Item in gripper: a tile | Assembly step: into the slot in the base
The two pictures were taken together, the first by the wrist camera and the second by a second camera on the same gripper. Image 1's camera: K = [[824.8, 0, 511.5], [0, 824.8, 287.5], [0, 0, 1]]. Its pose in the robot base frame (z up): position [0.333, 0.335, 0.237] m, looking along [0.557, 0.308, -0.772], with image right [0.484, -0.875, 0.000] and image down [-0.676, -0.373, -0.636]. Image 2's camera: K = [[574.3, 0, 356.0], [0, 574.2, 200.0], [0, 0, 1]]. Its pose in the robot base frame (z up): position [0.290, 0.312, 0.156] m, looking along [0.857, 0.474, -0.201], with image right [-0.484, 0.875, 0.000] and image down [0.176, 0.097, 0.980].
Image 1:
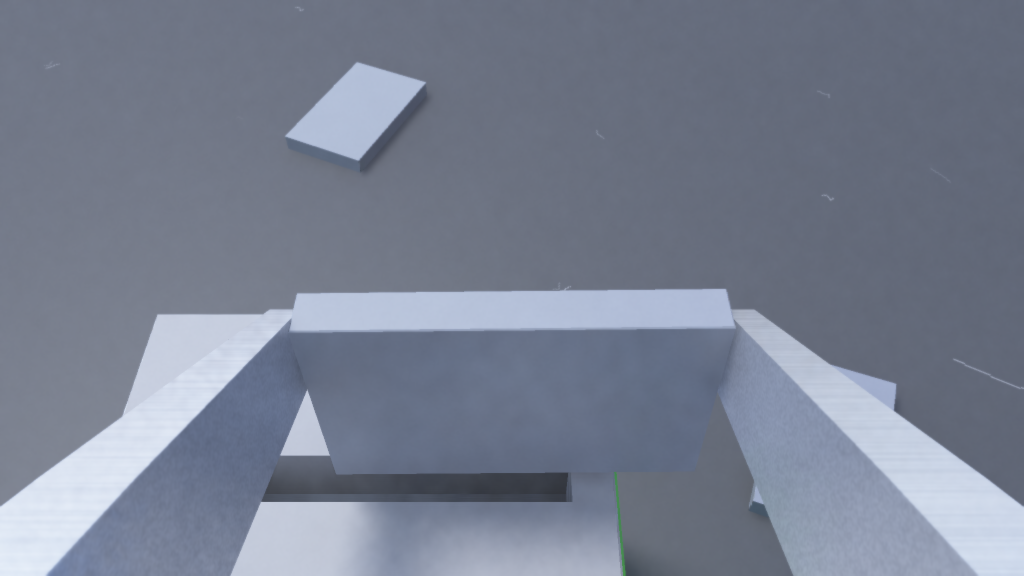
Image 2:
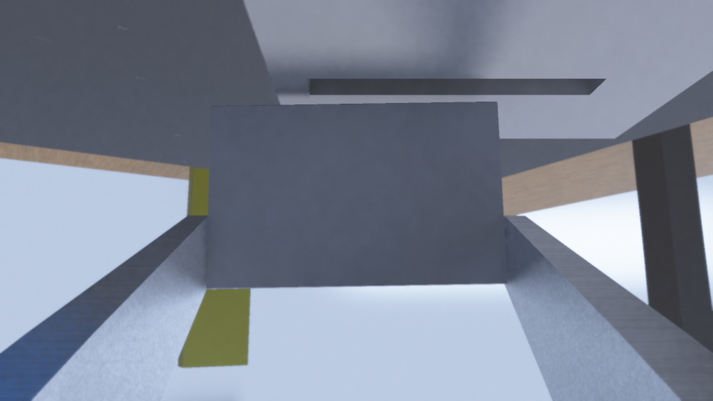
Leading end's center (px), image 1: [514, 455]
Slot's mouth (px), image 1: [392, 478]
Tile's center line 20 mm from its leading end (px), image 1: [513, 385]
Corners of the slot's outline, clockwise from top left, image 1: [219, 455], [570, 455], [572, 501], [208, 501]
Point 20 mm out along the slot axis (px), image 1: [378, 417]
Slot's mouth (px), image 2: [453, 87]
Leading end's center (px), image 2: [354, 108]
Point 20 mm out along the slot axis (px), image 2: [456, 180]
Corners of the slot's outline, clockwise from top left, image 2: [306, 78], [606, 78], [589, 94], [309, 94]
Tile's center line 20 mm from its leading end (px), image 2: [355, 202]
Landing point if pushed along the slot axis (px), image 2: [354, 91]
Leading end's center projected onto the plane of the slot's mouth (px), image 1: [514, 465]
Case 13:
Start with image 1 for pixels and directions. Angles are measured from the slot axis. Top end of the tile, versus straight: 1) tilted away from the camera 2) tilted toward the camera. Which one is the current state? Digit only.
1
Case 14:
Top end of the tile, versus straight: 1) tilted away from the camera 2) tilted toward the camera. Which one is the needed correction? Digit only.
2
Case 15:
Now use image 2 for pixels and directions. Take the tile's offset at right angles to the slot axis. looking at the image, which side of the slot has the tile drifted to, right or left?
left
